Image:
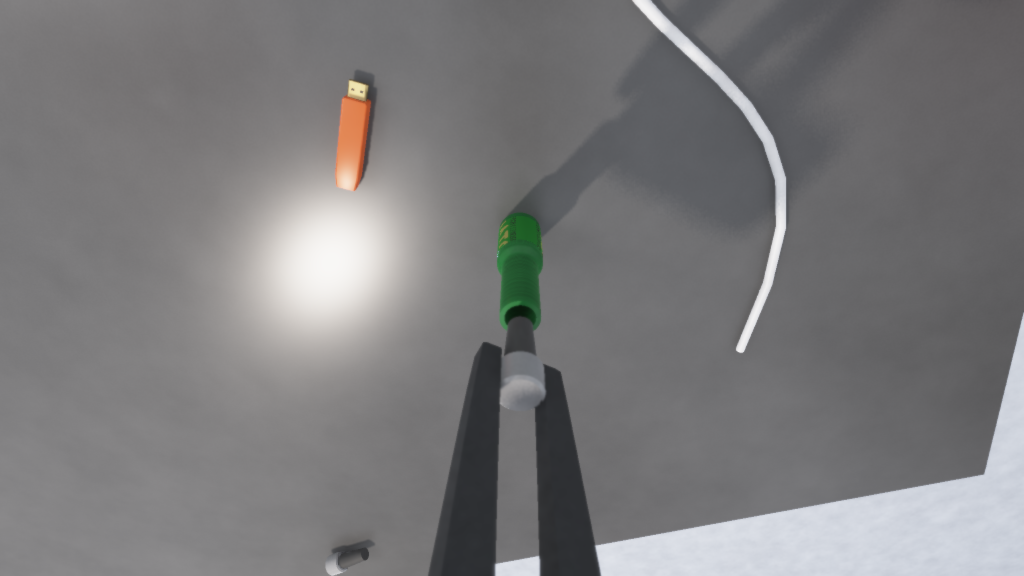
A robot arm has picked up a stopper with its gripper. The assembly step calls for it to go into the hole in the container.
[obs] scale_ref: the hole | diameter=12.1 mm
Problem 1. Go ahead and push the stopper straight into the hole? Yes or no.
Yes. It's lined up and straight, so guide it straight in.
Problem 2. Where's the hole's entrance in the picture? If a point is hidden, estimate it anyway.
(520,318)
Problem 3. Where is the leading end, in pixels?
(520,326)
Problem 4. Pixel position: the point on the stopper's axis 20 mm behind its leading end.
(520,363)
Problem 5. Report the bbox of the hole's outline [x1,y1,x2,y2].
[504, 305, 536, 330]
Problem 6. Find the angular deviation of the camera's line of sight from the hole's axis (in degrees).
37 degrees
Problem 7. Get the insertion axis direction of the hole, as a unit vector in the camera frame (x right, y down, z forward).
[0.01, -0.54, 0.84]
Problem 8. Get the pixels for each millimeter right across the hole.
2.6
